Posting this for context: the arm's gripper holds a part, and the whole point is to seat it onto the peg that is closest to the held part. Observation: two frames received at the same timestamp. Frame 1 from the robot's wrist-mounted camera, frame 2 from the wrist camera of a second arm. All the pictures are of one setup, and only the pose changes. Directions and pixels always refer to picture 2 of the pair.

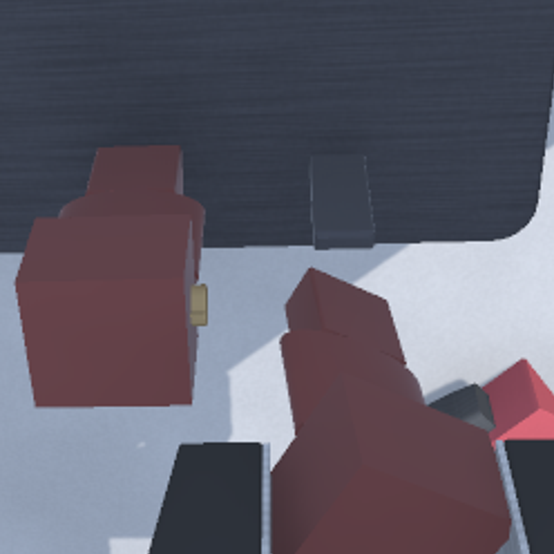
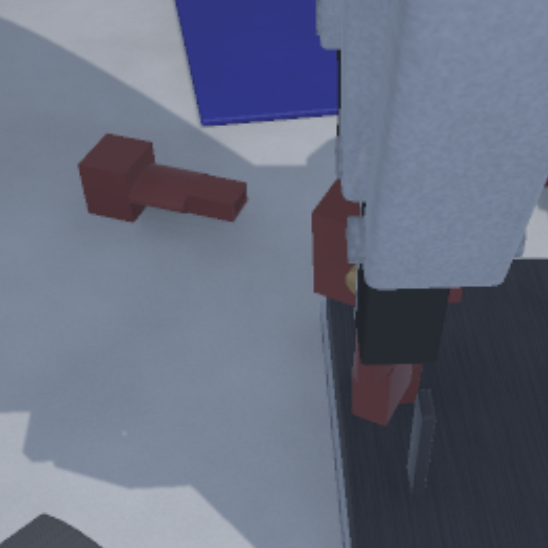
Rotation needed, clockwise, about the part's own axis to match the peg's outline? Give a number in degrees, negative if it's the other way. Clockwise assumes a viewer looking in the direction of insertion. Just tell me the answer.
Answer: -30

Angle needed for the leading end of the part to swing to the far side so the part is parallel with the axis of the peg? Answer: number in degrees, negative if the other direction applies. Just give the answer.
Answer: -6

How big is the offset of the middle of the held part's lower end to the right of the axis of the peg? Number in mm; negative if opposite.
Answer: -8.0

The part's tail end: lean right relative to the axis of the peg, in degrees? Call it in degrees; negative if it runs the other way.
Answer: -1

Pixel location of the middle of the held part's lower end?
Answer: (381, 397)

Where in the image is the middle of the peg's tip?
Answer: (426, 402)

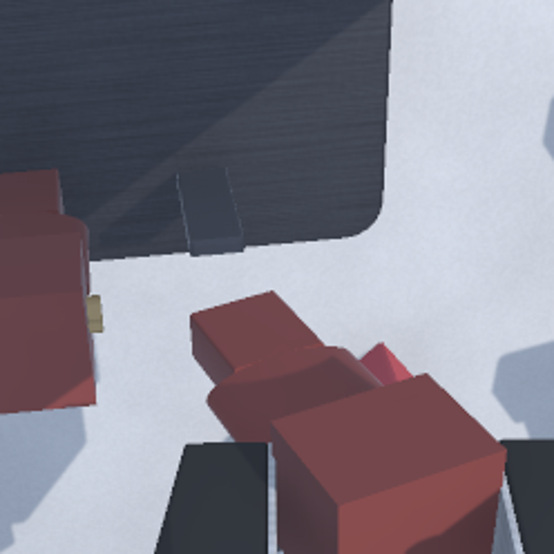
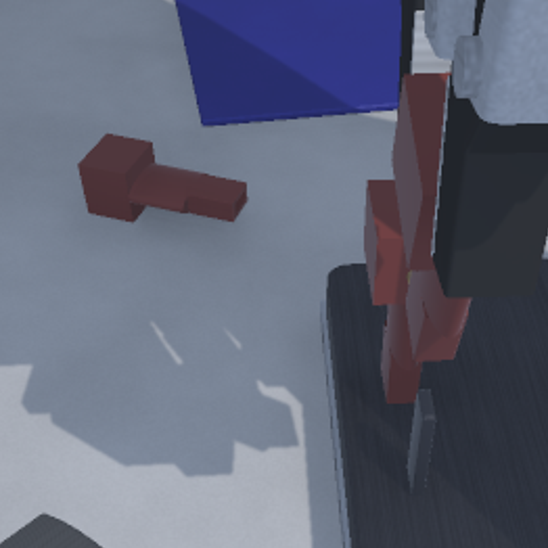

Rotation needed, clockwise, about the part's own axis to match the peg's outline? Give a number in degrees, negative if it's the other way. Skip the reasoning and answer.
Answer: +1

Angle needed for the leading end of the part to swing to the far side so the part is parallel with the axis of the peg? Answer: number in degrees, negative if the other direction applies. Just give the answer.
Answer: -17

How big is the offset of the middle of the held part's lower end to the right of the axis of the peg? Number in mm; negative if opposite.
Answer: -1.3

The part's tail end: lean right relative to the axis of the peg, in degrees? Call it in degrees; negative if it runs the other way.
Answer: +4

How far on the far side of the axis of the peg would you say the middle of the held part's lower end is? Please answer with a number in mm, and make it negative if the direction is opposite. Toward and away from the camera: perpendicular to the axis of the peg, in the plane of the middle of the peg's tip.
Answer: -0.4

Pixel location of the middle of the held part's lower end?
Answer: (429, 330)

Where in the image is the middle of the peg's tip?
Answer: (426, 402)

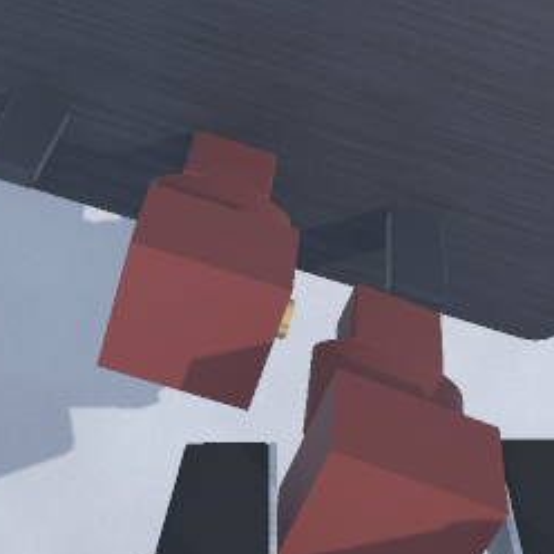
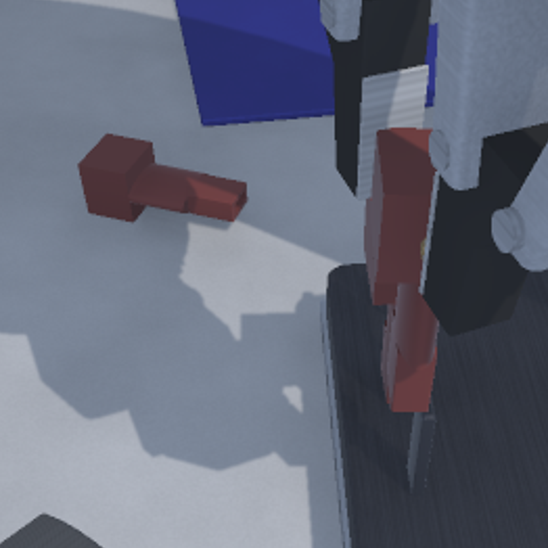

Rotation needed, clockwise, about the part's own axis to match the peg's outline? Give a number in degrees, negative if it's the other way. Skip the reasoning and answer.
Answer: -3

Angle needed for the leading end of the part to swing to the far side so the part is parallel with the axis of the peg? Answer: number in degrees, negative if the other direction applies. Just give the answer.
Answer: +1

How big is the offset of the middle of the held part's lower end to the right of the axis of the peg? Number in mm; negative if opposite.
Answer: -3.8

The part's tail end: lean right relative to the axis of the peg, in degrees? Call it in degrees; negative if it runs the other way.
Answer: +1

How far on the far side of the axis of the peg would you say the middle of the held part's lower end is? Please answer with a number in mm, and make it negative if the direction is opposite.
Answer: +1.8

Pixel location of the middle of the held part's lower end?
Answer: (406, 389)

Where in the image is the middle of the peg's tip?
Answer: (426, 402)
